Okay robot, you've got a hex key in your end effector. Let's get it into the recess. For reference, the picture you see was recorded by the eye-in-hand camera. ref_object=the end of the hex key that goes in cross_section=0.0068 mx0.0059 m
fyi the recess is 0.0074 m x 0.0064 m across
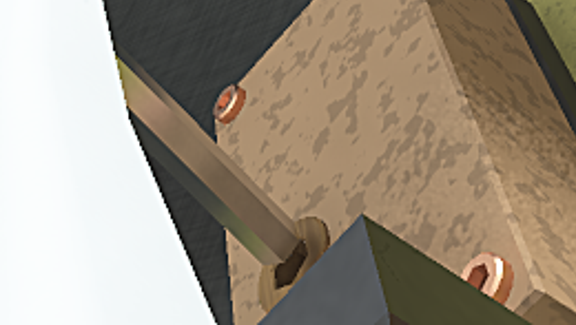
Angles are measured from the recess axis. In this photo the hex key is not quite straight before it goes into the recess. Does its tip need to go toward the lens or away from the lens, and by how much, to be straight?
Toward the lens, 14°
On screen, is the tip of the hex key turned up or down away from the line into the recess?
down
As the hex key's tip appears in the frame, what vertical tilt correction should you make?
Tip tilted up
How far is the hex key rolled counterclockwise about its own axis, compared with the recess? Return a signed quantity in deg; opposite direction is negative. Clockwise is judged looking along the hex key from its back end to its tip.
+1
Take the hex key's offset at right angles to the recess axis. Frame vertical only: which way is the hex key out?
Toward the top
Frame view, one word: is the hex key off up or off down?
up
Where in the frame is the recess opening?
[288, 262]
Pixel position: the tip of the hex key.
[280, 246]
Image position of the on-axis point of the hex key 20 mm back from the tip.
[190, 155]
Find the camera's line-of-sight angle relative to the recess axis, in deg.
63
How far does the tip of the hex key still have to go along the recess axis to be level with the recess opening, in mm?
2 mm
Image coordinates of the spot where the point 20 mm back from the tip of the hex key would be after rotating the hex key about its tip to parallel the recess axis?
[159, 168]
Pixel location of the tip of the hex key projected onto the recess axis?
[274, 253]
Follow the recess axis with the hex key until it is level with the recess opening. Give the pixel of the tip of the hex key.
[295, 255]
